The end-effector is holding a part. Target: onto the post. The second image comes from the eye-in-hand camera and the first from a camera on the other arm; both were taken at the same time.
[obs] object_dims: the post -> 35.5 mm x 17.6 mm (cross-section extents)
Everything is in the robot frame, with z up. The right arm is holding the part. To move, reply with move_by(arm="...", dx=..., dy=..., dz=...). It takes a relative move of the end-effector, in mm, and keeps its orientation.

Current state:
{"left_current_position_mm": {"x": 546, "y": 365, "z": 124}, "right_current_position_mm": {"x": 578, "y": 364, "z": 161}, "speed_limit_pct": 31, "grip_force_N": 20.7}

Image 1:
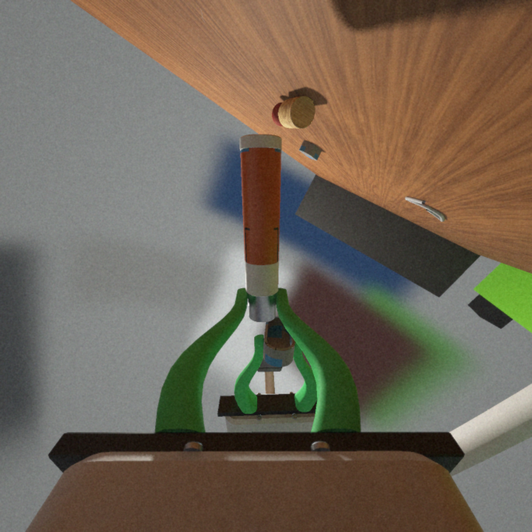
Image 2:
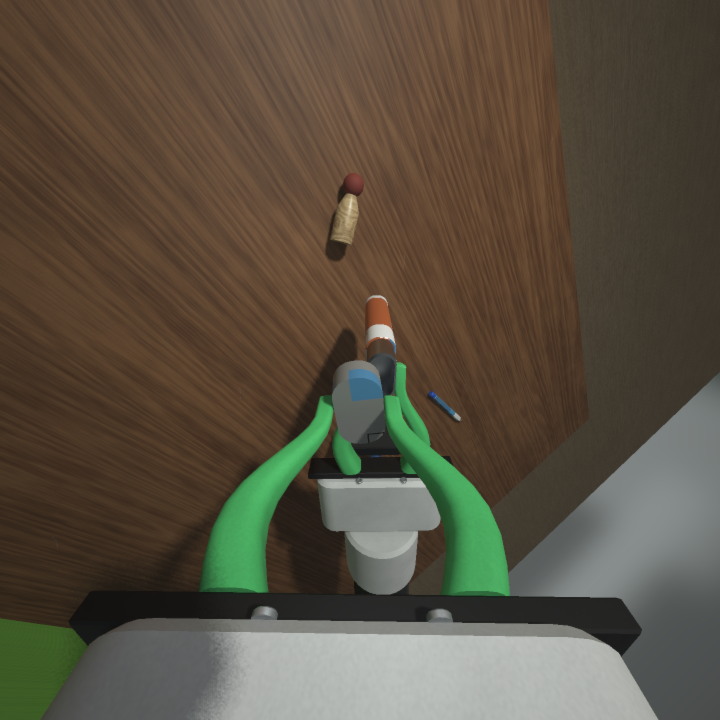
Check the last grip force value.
20.7 N

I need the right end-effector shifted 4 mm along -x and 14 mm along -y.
move_by(arm="right", dx=-4, dy=-14, dz=0)
